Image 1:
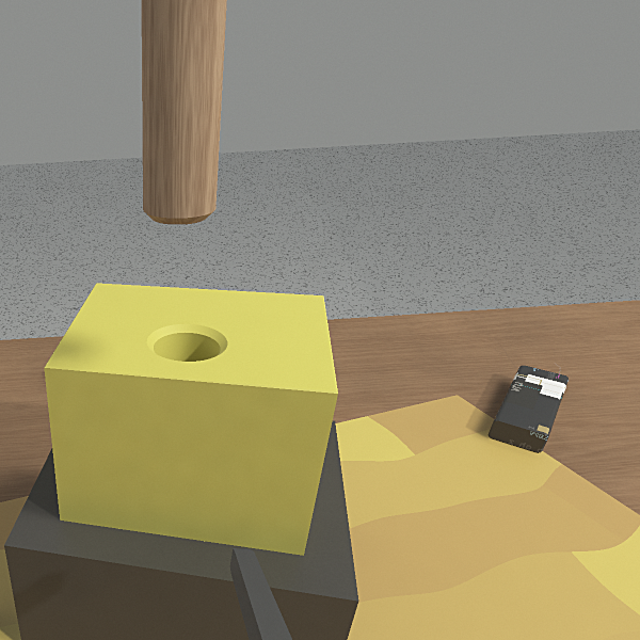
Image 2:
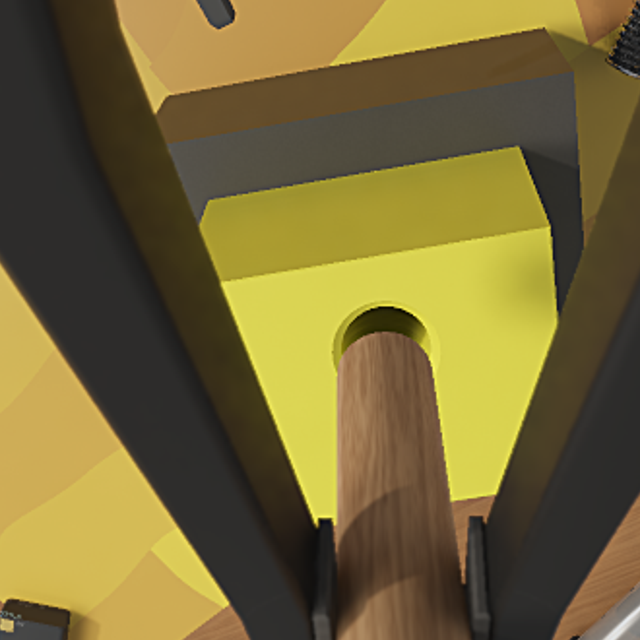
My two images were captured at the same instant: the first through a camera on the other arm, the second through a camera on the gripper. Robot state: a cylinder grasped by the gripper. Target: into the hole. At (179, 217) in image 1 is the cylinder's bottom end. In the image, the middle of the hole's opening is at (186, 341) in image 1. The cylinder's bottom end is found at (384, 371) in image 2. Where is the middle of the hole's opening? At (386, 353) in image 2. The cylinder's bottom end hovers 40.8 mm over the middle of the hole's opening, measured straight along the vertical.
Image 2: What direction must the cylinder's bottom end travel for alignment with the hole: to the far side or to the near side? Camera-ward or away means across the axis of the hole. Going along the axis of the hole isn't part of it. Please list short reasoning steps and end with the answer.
Image 2: tip at (384, 371), hole at (386, 353)
Image 1: tip at (179, 217), hole at (186, 341)
Let g be the gap along the axis, d the offset away from image 2's camera, and s the offset to the right in image 2
s ≈ -0.5 mm
In image 2 it looks 3.1 mm out along the axis: 0.41 g + 0.91 d = 3.1
In image 1 it looks 29.3 mm out along the axis: 0.89 g + 0.45 d + 0.11 s = 29.3
Solving: g = 40.5 mm, d = -14.8 mm
Answer: Far side
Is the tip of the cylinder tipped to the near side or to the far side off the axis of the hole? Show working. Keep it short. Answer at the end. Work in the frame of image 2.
Tip at (384, 371)
50 mm back along its center line: (396, 535)
If it were straight, that would be at (389, 526)
The difference has a component of 9.6 px to the far side
At about 5.87 px/mm, that's 9.6 / 5.87 = 1.6 mm
Its back end leans asin(1.6 / 50) = 2° that way, so its tip points to the near side
Answer: Near side
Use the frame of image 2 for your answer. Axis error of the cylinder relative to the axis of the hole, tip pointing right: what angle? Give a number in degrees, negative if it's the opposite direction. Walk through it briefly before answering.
Tip at (384, 371)
50 mm back along its center line: (396, 535)
If it were straight, that would be at (389, 526)
The difference has a component of 6.9 px right
At about 7.01 px/mm, that's 6.9 / 7.01 = 1.0 mm
Its back end leans asin(1.0 / 50) = 1° that way, so its tip points left
Answer: -1
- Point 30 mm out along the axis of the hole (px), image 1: (191, 241)
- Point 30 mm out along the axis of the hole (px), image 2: (388, 419)
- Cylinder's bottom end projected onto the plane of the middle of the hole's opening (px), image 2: (382, 285)
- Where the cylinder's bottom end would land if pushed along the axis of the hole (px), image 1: (174, 366)
